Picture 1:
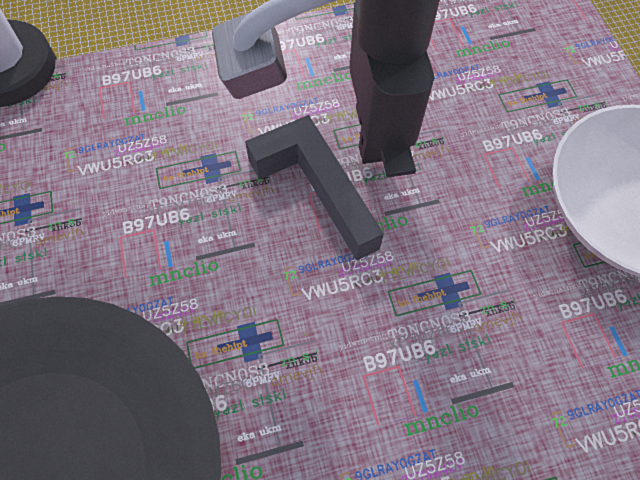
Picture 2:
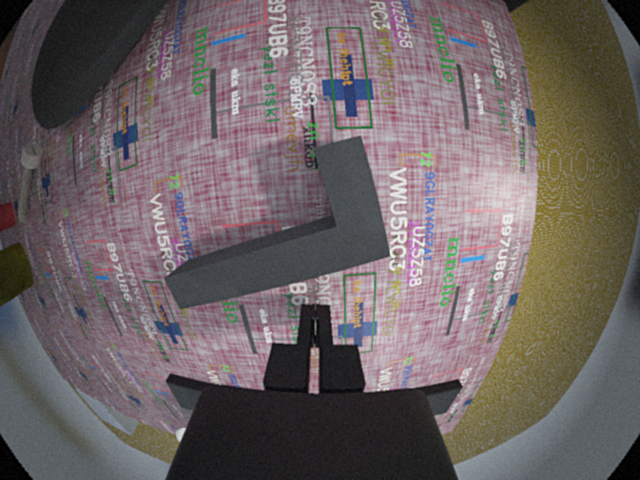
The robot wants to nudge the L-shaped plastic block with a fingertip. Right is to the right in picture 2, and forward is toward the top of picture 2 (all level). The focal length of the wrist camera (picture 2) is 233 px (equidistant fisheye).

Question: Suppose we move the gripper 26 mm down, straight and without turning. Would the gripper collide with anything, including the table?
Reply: Yes

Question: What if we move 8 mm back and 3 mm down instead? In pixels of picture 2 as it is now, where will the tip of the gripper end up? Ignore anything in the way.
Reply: (315, 325)

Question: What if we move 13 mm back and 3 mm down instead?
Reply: (315, 330)
